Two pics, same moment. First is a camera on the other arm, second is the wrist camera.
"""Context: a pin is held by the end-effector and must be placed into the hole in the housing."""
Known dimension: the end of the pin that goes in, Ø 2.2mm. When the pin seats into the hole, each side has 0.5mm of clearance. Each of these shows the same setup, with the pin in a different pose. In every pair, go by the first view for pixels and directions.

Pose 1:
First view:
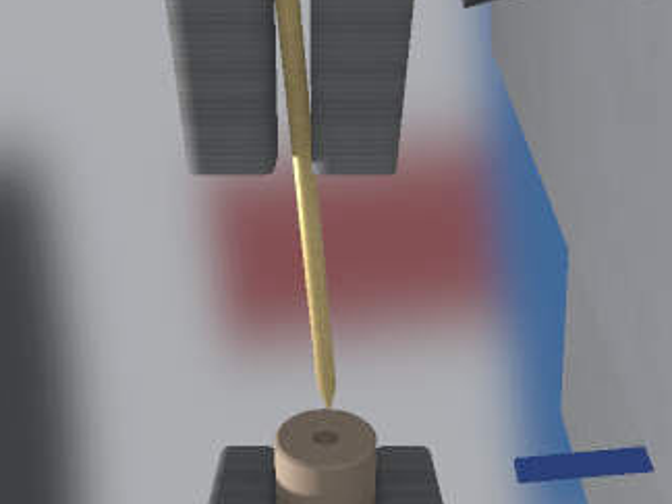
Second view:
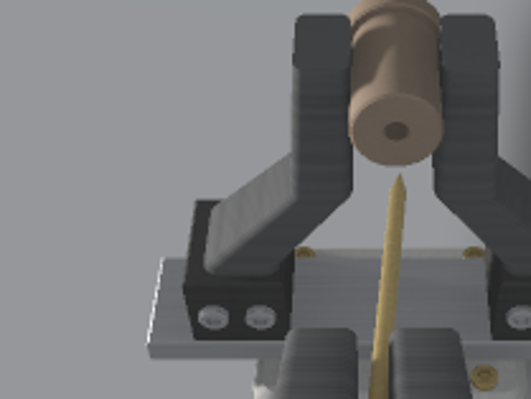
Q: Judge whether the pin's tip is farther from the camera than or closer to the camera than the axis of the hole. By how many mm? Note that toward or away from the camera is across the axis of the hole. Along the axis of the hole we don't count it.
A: closer, 2.5 mm

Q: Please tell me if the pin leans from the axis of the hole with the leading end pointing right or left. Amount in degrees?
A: right, 5°

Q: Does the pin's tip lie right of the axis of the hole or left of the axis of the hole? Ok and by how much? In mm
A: right, 0.4 mm
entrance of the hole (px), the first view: (325, 435)
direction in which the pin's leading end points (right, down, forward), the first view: [0.08, 0.84, 0.54]

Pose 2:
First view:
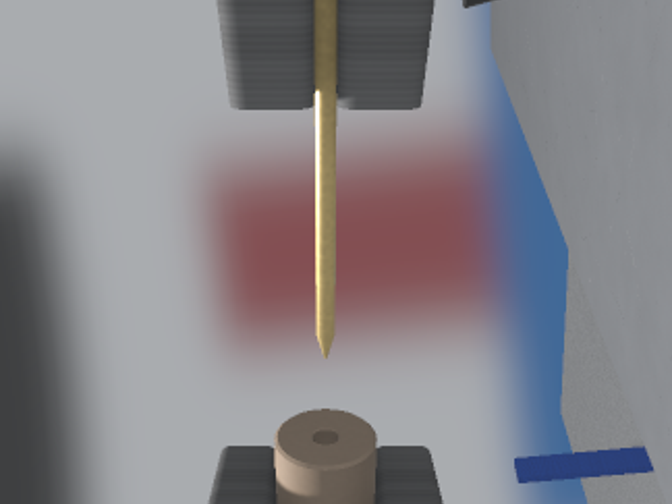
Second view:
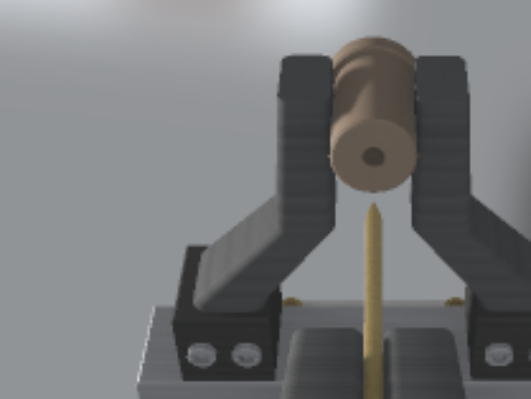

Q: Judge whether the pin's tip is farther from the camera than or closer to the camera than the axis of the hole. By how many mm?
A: 0.0 mm

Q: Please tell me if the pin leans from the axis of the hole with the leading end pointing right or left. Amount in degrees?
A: 0°

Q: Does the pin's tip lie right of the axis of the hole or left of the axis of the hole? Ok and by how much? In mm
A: 0.0 mm
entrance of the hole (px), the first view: (325, 435)
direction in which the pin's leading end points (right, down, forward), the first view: [0.00, 0.86, 0.50]

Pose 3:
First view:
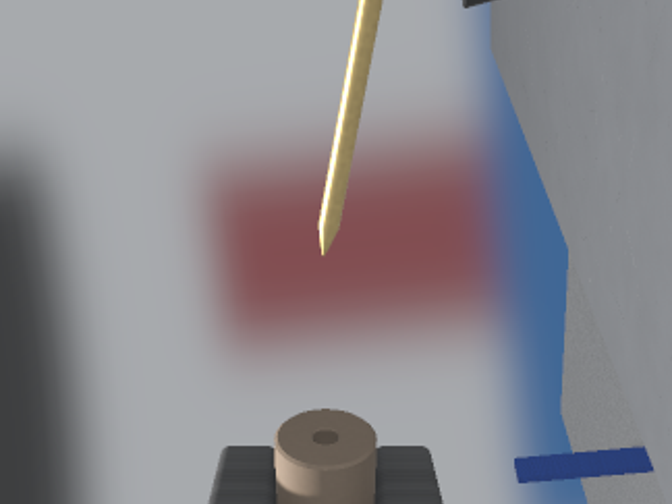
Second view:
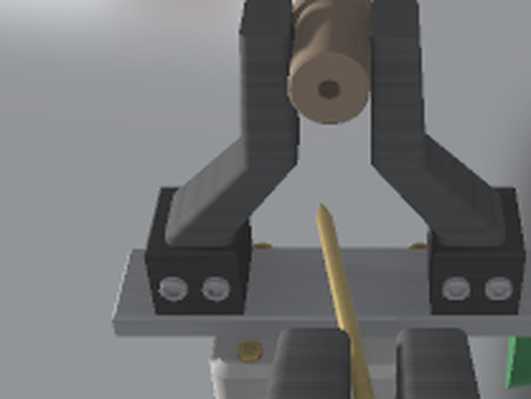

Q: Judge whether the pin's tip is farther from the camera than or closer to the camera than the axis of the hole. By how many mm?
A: closer, 3.3 mm

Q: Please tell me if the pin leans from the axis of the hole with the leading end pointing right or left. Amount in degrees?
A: left, 10°

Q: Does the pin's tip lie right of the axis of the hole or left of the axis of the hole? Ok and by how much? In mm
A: left, 0.2 mm
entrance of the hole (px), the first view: (325, 435)
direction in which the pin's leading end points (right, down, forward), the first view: [-0.17, 0.85, 0.50]

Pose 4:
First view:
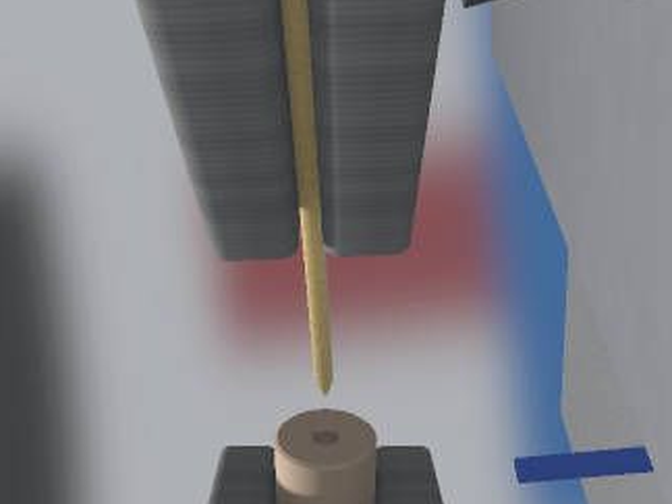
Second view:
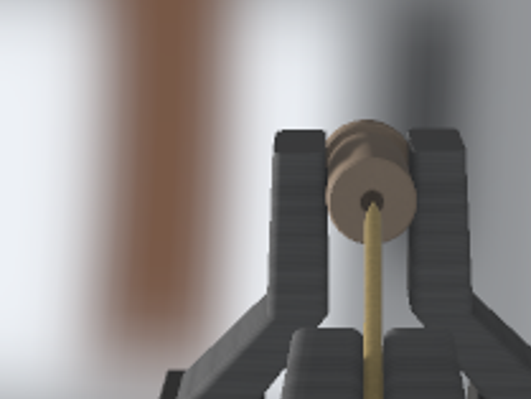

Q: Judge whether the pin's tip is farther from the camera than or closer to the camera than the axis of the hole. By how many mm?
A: farther, 1.3 mm

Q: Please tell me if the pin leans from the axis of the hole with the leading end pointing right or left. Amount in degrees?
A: right, 3°

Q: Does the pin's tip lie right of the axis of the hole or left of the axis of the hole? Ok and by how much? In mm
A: 0.0 mm
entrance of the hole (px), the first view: (325, 435)
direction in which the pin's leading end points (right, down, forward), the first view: [0.04, 0.62, 0.78]
